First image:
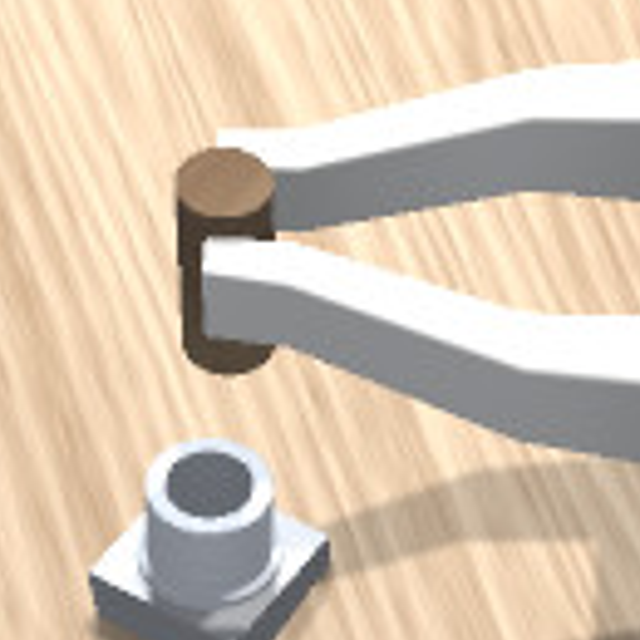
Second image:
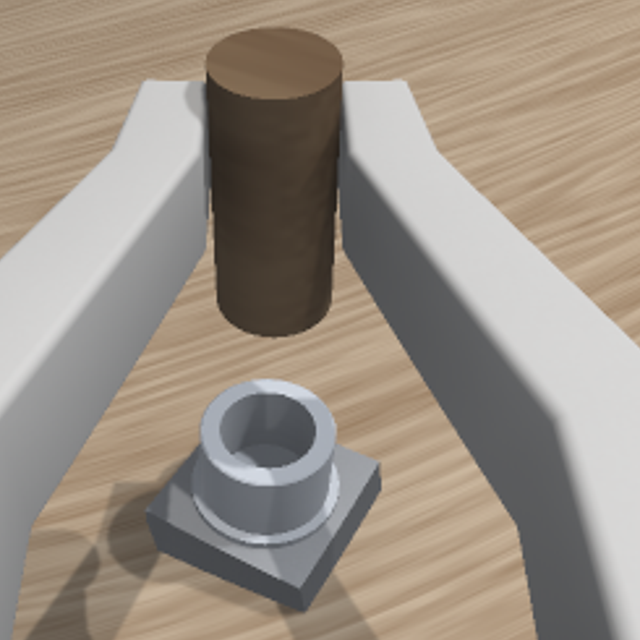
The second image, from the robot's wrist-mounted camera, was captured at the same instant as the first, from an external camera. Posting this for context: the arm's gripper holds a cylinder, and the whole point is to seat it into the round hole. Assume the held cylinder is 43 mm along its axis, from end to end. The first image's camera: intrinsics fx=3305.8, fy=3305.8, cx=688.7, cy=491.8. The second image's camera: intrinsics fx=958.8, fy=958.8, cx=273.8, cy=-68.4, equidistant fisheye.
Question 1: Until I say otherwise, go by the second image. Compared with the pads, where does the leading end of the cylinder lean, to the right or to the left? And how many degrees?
0°

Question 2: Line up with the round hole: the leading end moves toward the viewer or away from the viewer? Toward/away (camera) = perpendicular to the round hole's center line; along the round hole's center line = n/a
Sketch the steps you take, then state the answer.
The second image: leading end at [274, 295], round hole at [267, 429]
The first image: leading end at [229, 340], round hole at [209, 484]
Let g be the gap along the axis, d the offset away from the second image's camera, and s the offset to the right in the second image
s ≈ 0.0 mm
In the second image it looks 20.9 mm out along the axis: 0.58 g + 0.82 d = 20.9
In the first image it looks 3.9 mm across the axis (right is positive): -0.99 d + 0.12 s = 3.9
Solving: g = 41.6 mm, d = -3.9 mm
=> Away

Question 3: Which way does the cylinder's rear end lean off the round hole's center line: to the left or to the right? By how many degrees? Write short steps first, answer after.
Leading end at [274, 295]
30 mm back along its center line: [274, 140]
If it were straight, that would be at [281, 143]
The difference has a component of 7.0 px to the left
At about 7.44 px/mm, that's 7.0 / 7.44 = 0.9 mm
Its rear end leans asin(0.9 / 30) = 2° that way, so its leading end points to the right
=> 2° left
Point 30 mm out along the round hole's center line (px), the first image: [208, 381]
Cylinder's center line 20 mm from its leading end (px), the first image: [227, 268]
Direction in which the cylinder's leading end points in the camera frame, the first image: [-0.08, 0.63, 0.77]
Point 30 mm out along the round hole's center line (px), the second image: [272, 326]
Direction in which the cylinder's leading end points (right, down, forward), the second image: [0.00, 0.91, 0.41]
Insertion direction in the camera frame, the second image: [-0.03, 0.90, 0.43]
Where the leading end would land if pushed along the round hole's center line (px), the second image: [267, 446]
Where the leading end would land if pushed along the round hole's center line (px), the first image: [229, 486]
